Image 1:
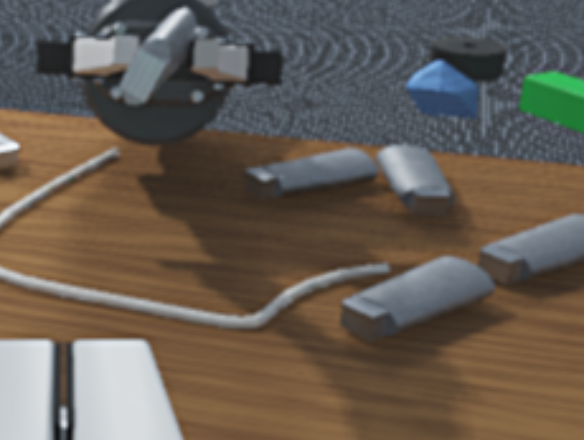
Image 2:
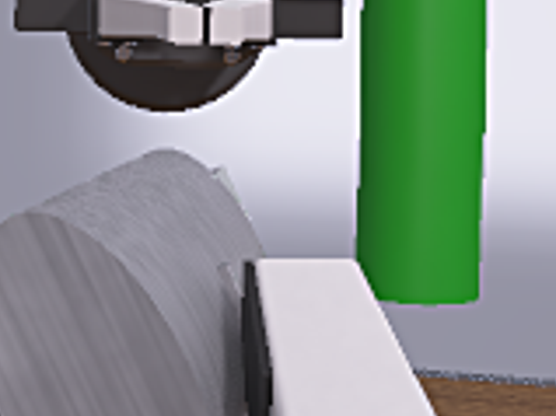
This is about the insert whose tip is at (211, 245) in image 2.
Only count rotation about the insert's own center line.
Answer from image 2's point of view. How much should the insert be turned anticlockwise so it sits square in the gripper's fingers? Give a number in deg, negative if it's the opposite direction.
-25.5
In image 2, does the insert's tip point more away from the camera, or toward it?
Away
